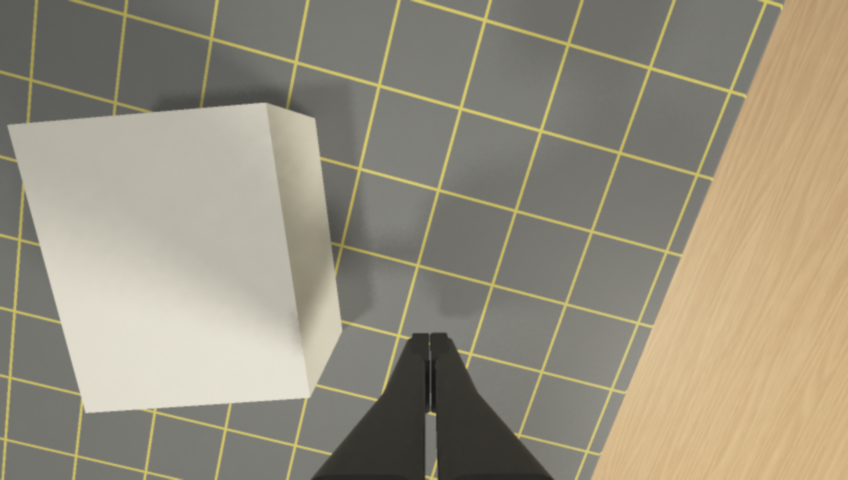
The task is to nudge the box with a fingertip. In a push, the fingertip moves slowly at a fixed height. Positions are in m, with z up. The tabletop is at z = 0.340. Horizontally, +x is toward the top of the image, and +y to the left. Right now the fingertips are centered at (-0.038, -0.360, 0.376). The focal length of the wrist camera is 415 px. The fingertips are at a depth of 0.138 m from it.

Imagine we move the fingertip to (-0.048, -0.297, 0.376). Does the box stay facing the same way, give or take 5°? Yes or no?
No

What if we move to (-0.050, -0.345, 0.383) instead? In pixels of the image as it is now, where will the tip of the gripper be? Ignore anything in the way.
(384, 401)

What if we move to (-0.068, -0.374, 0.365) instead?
(467, 416)

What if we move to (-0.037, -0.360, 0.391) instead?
(430, 377)

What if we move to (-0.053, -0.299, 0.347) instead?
(280, 355)
